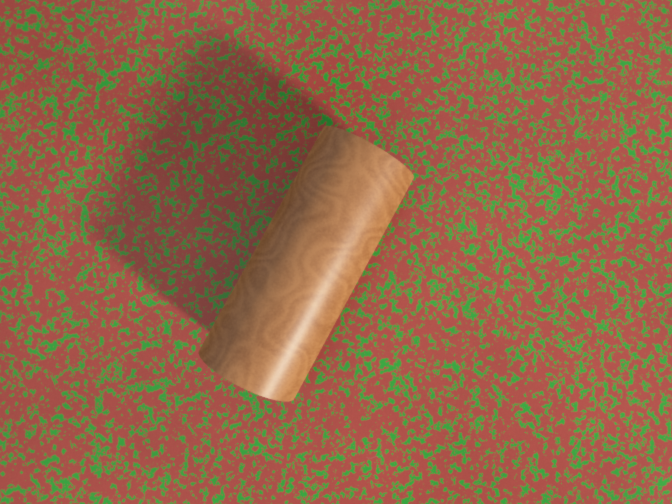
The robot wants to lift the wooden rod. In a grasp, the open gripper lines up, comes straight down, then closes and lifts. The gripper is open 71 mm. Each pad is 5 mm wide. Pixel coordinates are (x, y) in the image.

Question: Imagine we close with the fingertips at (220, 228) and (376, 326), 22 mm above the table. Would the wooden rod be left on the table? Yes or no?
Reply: No
